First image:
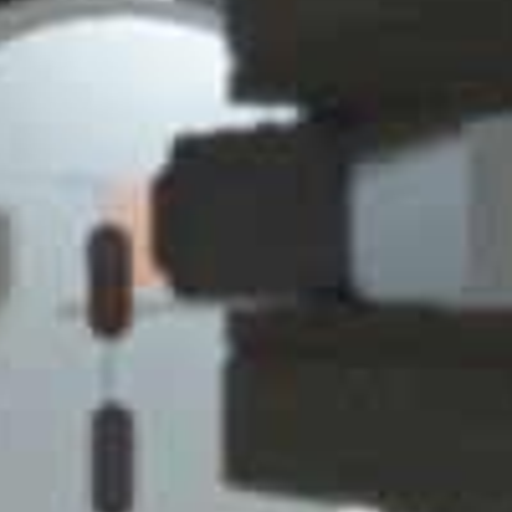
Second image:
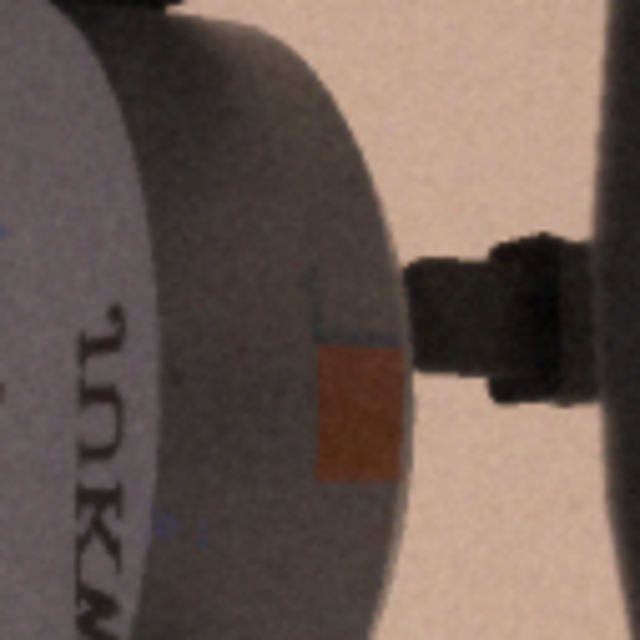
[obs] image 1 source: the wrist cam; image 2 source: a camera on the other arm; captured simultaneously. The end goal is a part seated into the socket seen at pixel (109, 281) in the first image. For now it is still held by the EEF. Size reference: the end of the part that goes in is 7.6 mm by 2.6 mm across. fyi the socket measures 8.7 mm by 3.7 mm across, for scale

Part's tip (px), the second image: [409, 315]
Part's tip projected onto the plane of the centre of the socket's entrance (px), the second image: [237, 302]
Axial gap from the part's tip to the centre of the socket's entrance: 12 mm
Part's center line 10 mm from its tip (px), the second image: [536, 321]

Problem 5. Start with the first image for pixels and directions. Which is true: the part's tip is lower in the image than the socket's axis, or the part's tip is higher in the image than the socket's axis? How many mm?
Higher, 4 mm

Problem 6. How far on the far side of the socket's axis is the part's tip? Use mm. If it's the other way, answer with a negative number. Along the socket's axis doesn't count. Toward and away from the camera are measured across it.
-2

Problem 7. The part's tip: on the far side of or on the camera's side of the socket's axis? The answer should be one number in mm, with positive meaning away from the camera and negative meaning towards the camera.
-2
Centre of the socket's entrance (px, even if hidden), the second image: [223, 374]
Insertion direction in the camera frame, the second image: [-0.90, -0.03, -0.43]
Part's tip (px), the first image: [163, 221]
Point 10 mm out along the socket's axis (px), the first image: [170, 284]
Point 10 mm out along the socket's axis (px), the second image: [361, 382]
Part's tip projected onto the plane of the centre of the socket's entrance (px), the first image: [88, 222]
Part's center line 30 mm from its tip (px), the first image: [401, 206]
